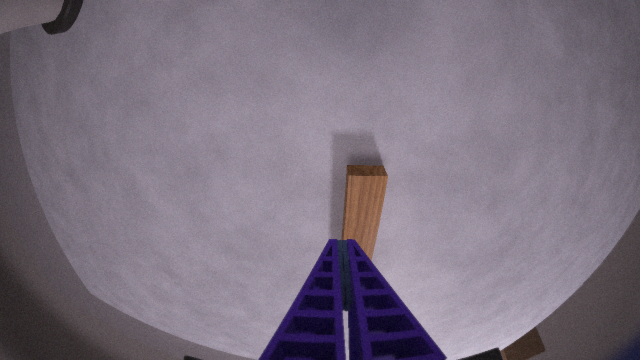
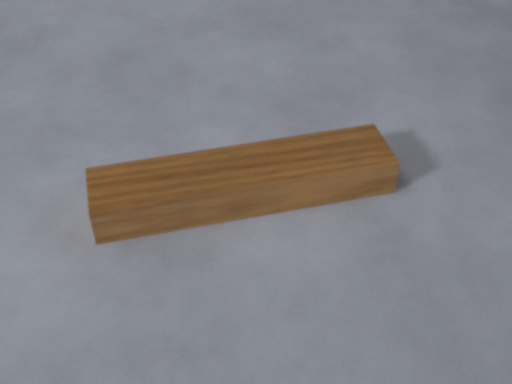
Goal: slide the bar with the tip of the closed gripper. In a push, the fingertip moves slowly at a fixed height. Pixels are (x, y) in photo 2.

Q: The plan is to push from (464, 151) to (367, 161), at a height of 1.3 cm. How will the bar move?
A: It slides along with almost no turn.
